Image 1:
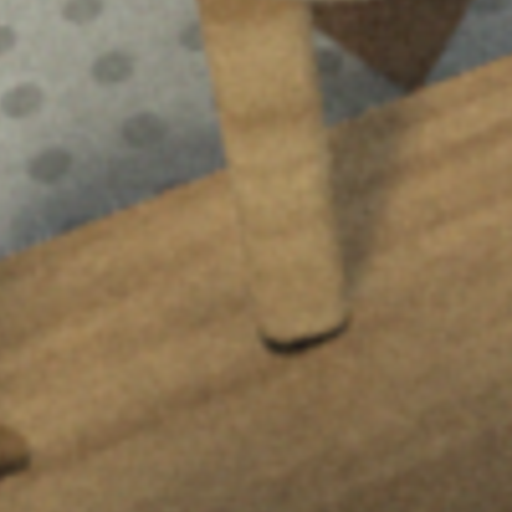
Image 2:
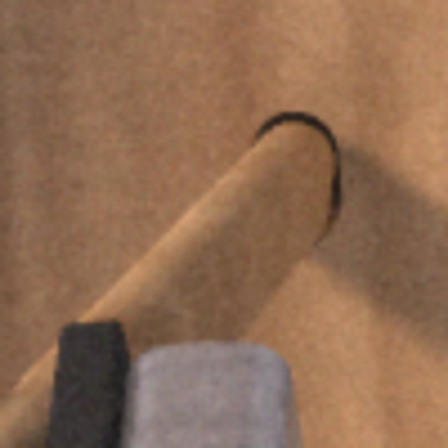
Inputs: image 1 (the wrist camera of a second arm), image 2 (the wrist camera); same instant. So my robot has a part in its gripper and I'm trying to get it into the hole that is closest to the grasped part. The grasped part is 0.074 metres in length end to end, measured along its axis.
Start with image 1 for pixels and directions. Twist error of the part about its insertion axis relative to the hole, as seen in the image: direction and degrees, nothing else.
clockwise 12°

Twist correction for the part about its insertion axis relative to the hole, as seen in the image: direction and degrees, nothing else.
counterclockwise 12°

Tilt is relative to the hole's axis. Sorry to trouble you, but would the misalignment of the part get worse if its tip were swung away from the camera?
Yes

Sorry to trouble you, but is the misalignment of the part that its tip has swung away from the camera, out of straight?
Yes
